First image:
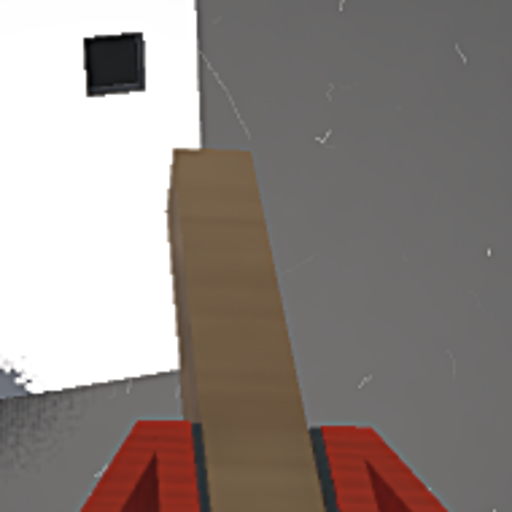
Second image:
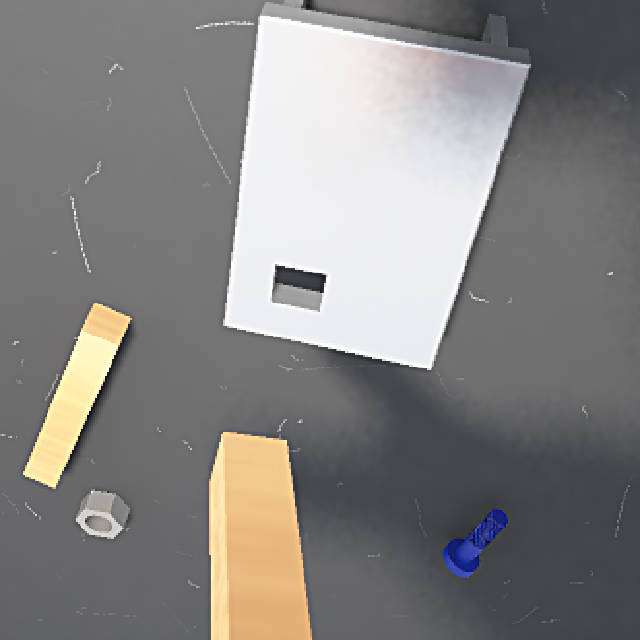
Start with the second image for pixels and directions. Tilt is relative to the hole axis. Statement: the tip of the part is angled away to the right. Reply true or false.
false

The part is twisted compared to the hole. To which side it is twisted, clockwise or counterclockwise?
Clockwise

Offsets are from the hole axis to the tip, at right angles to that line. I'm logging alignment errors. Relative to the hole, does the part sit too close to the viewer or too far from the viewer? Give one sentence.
It sits too close to the viewer.

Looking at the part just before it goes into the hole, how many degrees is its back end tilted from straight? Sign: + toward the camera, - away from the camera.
+14°

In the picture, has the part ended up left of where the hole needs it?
Yes

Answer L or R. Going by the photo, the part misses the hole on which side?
L

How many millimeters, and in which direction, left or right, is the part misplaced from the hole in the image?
1 mm, left
